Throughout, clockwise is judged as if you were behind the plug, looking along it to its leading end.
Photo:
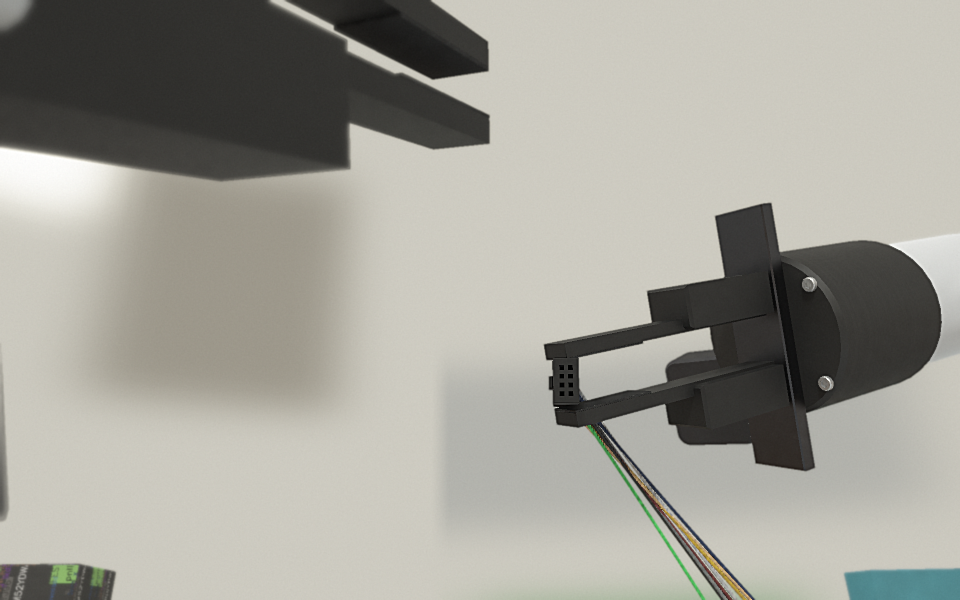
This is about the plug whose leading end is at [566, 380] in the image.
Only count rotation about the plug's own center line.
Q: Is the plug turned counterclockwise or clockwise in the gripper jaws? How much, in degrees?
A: Counterclockwise, 9 deg
